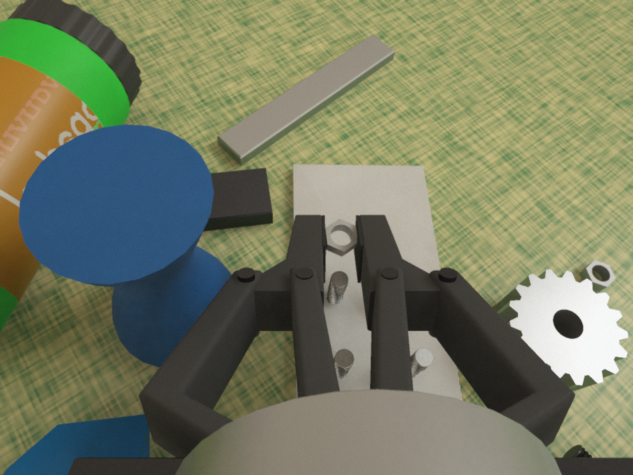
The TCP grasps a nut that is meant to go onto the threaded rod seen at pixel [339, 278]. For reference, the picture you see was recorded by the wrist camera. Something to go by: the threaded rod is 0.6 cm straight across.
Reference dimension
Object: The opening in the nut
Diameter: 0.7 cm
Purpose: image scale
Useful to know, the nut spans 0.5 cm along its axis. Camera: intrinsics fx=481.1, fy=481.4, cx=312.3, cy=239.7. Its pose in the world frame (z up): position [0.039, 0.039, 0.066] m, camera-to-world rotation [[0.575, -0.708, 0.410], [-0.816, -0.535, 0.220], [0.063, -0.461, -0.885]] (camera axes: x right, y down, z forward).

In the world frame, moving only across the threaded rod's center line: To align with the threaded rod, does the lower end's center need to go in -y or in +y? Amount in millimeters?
6.3 mm -y
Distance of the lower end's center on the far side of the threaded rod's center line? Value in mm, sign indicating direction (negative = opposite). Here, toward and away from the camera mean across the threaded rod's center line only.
9.6
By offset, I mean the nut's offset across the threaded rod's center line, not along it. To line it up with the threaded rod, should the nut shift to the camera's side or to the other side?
the camera's side
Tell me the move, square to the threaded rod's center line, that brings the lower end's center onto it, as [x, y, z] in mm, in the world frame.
[-7.9, -6.3, 0.0]
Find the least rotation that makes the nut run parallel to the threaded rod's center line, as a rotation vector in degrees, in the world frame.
[-4, 5, 0]
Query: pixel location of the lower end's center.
[339, 240]
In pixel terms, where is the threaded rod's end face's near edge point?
[337, 286]
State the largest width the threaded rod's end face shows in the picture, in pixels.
18
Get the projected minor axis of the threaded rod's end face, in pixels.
16
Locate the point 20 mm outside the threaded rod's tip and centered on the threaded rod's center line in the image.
[347, 251]
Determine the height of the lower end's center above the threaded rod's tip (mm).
7.0
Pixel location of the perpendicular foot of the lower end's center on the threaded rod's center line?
[342, 269]
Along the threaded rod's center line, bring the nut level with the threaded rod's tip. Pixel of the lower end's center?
[337, 250]
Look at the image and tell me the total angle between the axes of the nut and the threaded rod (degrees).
6.4
